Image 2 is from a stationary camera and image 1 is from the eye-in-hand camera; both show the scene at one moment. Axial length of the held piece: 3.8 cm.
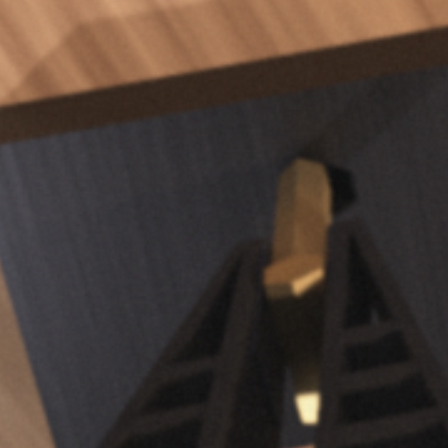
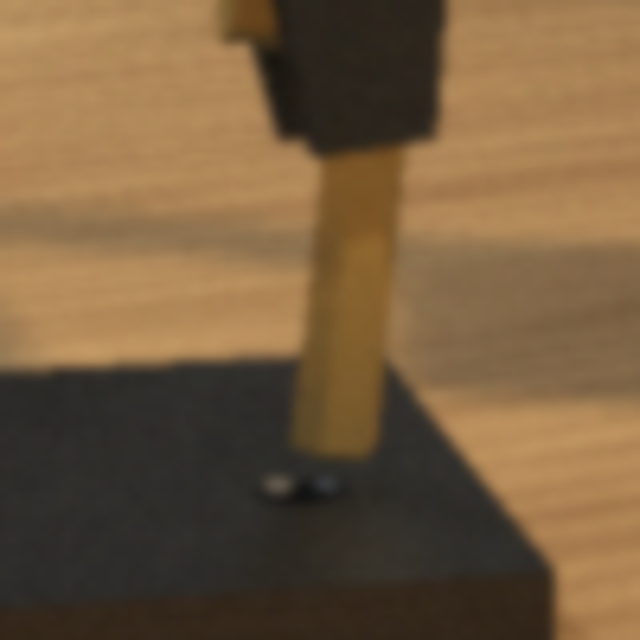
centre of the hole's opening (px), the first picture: (329, 190)
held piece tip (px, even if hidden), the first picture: (304, 181)
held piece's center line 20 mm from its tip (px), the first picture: (302, 242)
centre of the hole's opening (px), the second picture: (299, 491)
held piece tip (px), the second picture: (332, 450)
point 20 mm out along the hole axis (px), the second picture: (299, 236)
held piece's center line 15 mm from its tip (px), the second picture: (353, 261)
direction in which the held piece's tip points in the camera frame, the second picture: [-0.11, 0.99, 0.11]
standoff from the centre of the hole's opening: 2.4 mm
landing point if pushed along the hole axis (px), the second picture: (332, 480)
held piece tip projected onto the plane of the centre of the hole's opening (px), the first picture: (304, 173)
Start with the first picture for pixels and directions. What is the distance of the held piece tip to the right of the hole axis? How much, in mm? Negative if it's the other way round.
-3.2
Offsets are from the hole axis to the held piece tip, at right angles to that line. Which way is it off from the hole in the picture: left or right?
Left
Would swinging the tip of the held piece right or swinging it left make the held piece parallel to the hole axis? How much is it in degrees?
0°
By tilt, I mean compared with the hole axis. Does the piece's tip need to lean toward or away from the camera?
It needs to lean toward the camera.
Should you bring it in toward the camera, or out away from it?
Out away from it
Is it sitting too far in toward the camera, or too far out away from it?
Too far in toward the camera
